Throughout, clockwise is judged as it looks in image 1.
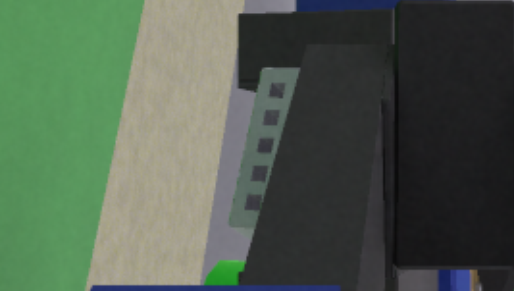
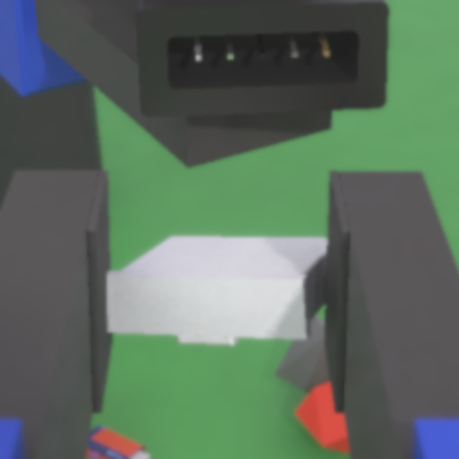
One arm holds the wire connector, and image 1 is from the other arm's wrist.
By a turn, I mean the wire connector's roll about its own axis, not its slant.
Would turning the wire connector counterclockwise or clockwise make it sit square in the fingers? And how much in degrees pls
counterclockwise, 4°

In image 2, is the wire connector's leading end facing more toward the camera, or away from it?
away

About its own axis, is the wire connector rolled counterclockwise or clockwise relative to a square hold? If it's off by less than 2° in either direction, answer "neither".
clockwise
